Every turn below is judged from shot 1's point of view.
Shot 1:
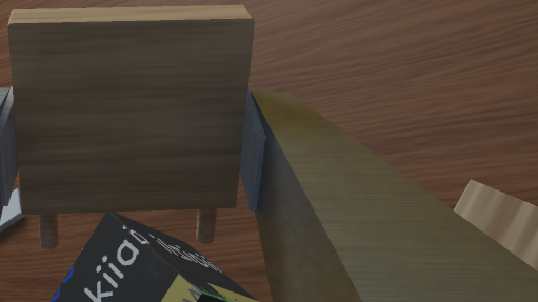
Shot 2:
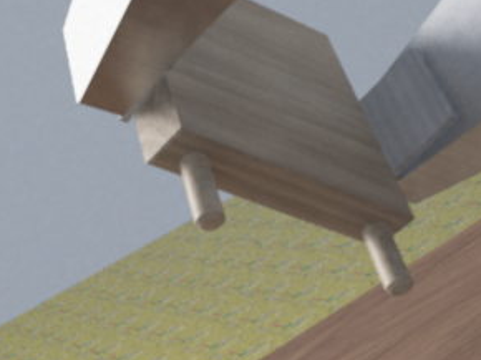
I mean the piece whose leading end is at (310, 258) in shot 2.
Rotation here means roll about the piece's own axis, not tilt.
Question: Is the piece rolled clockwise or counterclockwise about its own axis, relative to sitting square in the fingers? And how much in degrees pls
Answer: Counterclockwise, 5 deg
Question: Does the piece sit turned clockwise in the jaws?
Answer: No
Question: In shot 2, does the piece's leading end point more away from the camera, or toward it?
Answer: Toward
